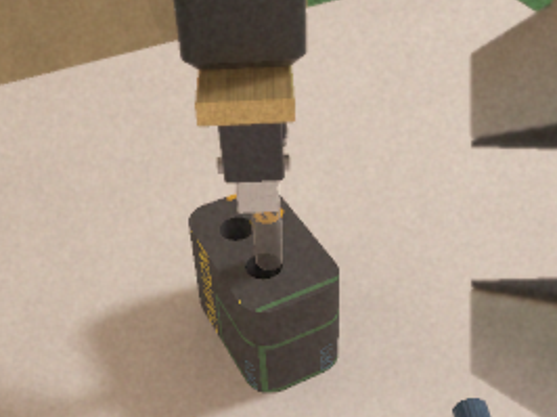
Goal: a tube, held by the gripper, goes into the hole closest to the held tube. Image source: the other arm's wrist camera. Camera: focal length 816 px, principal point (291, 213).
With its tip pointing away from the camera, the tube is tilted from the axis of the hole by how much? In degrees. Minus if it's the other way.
3
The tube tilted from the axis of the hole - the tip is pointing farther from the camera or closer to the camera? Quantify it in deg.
Farther, 3 deg
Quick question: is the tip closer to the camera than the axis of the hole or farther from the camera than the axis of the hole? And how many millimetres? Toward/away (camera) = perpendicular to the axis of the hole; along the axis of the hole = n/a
Farther, 0.8 mm
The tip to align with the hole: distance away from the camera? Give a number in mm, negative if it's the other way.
-0.8
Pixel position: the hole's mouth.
(263, 266)
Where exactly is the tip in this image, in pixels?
(269, 261)
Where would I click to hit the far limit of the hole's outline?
(263, 253)
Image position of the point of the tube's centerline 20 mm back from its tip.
(266, 219)
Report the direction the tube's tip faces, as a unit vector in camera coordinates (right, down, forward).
[0.03, 0.73, 0.69]
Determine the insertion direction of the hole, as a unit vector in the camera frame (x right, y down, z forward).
[0.03, 0.76, 0.65]
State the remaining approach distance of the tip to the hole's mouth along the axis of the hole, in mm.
1.3 mm
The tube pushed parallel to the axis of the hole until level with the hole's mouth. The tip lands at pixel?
(269, 264)
